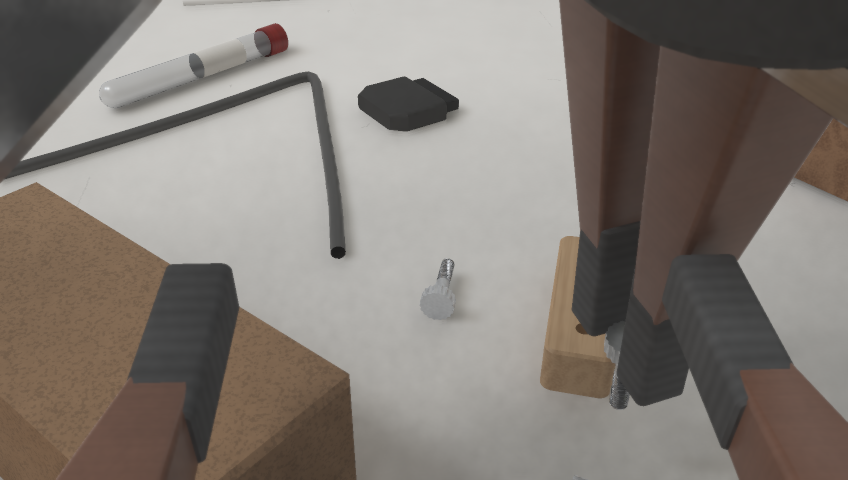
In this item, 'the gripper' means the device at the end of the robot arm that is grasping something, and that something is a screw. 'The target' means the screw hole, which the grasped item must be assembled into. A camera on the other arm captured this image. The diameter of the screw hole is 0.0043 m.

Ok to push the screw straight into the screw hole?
Not yet. Swing the screw's rear end 5° away from the camera, pivoting on its tip. Move the screw 11 mm left and 27 mm away from the camera. Then push it straight in.
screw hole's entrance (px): (584, 328)
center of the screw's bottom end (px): (618, 403)
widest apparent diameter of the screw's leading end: 19 px
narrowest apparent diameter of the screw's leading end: 14 px
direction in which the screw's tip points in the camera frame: [0.04, 0.77, 0.63]
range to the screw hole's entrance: 19.8 cm
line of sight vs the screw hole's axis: 50°
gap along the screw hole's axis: 5 mm
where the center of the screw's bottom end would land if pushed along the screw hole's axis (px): (615, 418)
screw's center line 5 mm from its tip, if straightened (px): (622, 386)
